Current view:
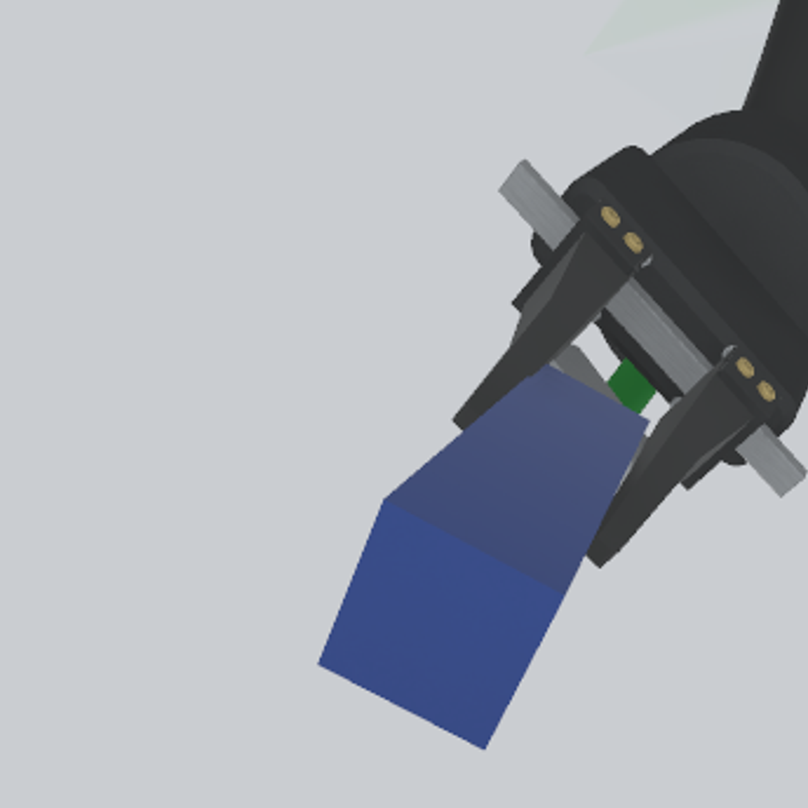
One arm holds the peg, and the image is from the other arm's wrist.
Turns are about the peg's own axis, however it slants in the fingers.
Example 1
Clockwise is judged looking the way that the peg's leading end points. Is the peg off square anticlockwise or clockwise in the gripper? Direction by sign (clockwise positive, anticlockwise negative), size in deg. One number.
18
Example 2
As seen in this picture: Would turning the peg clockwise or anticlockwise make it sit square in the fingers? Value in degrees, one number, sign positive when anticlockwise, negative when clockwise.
-18
